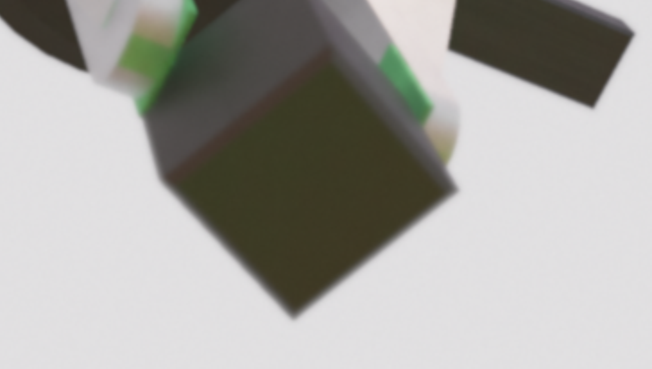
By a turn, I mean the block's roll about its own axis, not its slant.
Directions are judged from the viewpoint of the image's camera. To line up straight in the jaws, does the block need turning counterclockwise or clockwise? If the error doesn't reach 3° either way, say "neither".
counterclockwise
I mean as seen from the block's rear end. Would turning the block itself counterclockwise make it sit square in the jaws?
no
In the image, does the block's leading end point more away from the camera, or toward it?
toward
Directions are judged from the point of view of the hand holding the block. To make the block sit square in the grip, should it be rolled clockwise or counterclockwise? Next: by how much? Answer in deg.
clockwise, 26°
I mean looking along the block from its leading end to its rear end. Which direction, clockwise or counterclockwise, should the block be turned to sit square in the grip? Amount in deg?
counterclockwise, 26°
